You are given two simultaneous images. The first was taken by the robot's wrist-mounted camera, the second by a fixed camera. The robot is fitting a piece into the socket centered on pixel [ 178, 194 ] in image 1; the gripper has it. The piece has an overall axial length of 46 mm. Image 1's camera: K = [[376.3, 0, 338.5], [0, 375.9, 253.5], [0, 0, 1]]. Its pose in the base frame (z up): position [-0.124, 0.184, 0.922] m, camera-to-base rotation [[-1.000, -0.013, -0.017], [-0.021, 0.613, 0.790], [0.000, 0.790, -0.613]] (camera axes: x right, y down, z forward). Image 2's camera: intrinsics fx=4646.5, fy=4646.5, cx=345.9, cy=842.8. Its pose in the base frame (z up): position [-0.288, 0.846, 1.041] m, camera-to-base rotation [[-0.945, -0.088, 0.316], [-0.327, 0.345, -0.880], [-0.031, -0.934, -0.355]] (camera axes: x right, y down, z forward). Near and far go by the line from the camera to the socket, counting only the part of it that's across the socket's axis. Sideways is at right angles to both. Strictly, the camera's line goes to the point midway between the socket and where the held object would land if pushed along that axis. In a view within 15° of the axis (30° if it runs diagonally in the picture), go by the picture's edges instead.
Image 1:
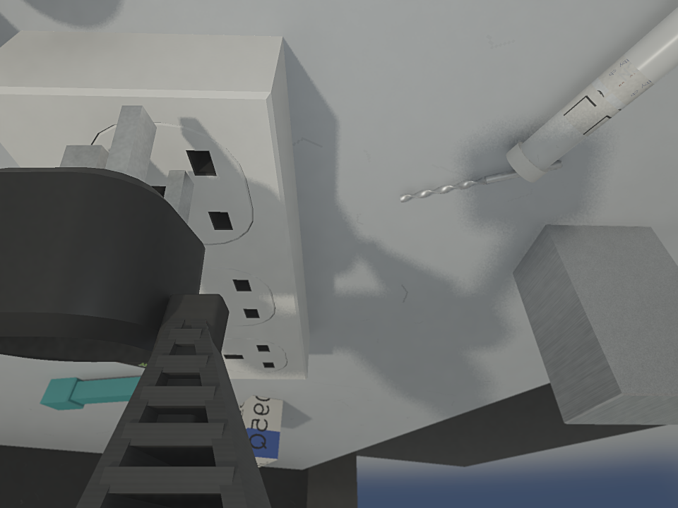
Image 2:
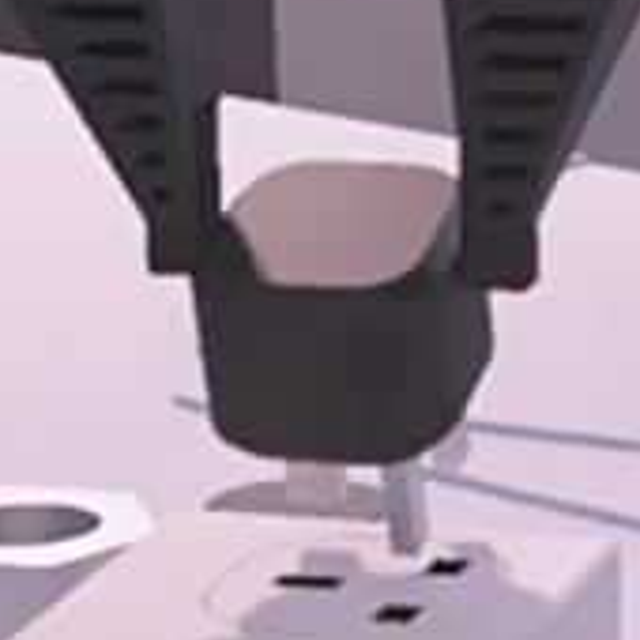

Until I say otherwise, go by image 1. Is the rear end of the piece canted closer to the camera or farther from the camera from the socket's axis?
farther

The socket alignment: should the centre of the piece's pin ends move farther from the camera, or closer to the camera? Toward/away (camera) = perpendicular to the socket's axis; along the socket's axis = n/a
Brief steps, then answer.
Image 1: tip at [122, 149], socket at [178, 194]
Image 2: tip at [368, 501], socket at [357, 585]
Let g be the gap along the axis, d the offset away from image 1's camera, and s the offset to the right in image 1
s ≈ -15.5 mm
In image 1 it looks -5.2 mm out along the axis: 0.74 g + 0.67 d + 0.06 s = -5.2
In image 2 it looks 12.1 mm out along the axis: 0.95 g - 0.17 d - 0.25 s = 12.1
Solving: g = 6.3 mm, d = -13.3 mm
So: farther

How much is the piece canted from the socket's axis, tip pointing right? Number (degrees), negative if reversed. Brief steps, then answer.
Tip at [122, 149]
30 mm back along its center line: [91, 271]
If it were straight, that would be at [64, 251]
The difference has a component of 31.1 px right
At about 6.17 px/mm, that's 31.1 / 6.17 = 5.0 mm
Its rear end leans asin(5.0 / 30) = 10° that way, so its tip points left
So: -10

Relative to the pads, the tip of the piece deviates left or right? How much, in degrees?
0°

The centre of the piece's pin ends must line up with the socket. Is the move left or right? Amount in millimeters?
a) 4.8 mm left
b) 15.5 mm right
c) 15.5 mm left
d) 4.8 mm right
b

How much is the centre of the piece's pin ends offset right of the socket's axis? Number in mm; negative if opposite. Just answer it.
-15.5
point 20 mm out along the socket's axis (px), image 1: [157, 249]
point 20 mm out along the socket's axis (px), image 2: [353, 448]
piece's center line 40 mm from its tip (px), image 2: [337, 258]
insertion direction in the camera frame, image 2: [0.03, 0.93, 0.35]
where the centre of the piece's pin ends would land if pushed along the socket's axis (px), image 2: [370, 542]
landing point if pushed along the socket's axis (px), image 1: [131, 133]
